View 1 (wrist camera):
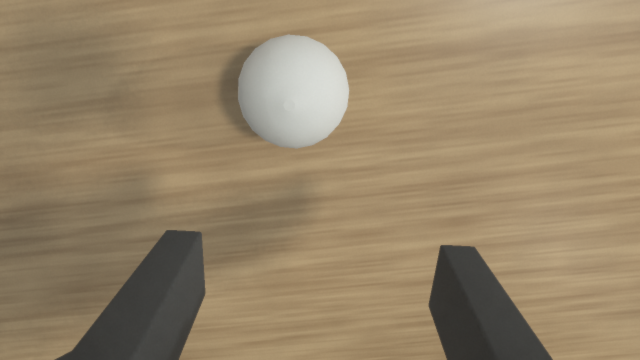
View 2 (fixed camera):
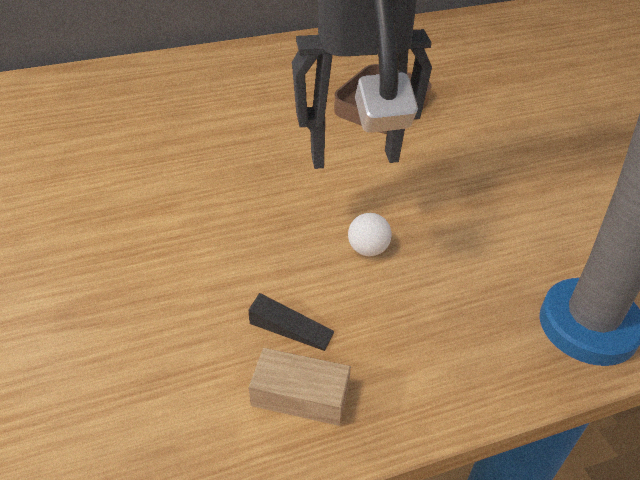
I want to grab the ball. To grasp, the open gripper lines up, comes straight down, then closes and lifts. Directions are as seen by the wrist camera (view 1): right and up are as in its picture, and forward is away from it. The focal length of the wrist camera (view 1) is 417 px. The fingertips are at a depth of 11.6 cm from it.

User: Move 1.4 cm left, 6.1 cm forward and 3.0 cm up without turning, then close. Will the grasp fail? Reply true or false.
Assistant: true

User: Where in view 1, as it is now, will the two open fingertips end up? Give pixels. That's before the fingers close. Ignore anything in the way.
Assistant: [210, 165] and [361, 173]
